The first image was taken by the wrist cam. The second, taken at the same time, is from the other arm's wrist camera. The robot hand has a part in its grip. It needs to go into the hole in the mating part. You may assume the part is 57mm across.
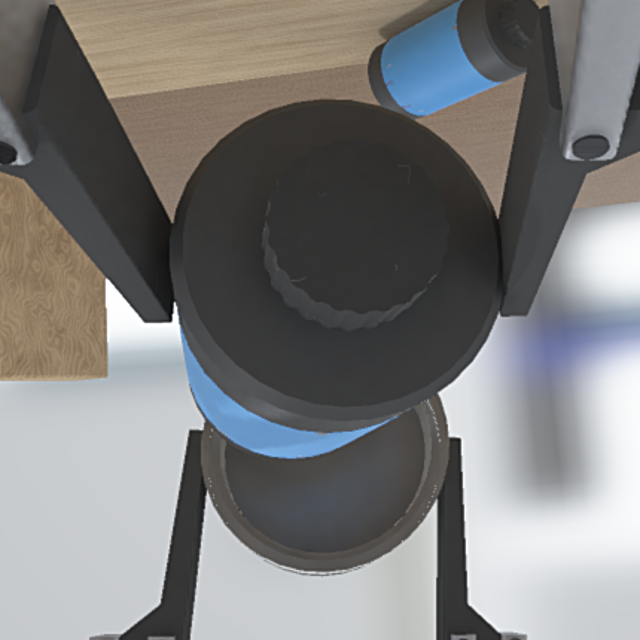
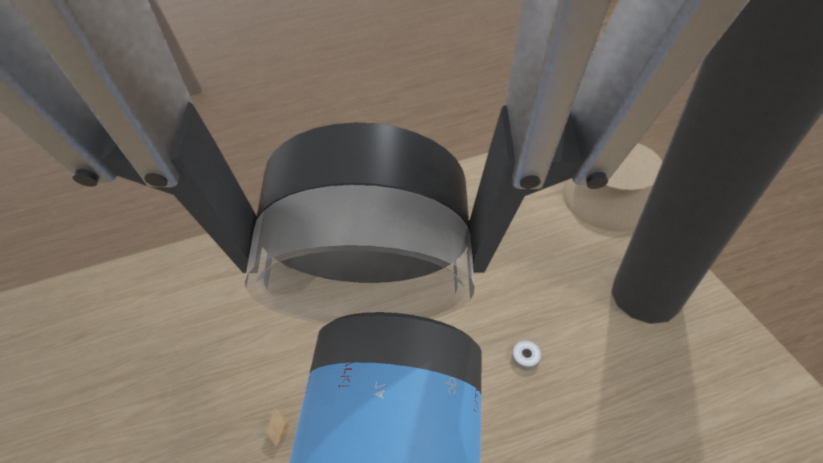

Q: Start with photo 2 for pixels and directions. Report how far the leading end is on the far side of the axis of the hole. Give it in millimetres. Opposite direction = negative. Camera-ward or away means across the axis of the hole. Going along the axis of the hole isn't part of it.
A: 20.3
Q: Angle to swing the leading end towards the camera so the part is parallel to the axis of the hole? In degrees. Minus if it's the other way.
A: 5
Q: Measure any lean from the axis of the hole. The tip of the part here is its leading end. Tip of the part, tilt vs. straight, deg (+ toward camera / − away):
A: -5°
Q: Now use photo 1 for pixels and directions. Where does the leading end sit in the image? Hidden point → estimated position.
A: [290, 360]
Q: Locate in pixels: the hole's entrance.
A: [328, 440]
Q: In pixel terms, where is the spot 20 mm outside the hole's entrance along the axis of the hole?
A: [329, 427]
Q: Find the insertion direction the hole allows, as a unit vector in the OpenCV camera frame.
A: [-0.15, 0.39, 0.91]
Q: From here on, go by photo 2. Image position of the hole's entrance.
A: [362, 295]
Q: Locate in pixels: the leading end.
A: [400, 342]
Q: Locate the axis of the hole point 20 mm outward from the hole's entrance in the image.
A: [359, 358]
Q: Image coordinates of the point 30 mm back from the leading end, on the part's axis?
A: [388, 435]
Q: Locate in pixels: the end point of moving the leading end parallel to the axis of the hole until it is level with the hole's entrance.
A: [400, 315]
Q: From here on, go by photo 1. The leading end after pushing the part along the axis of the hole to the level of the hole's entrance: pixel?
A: [291, 369]
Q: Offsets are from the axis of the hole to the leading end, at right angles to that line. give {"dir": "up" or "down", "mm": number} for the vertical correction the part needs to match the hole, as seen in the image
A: {"dir": "down", "mm": 20.9}
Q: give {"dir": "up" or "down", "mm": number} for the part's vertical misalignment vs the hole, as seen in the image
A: {"dir": "up", "mm": 20.9}
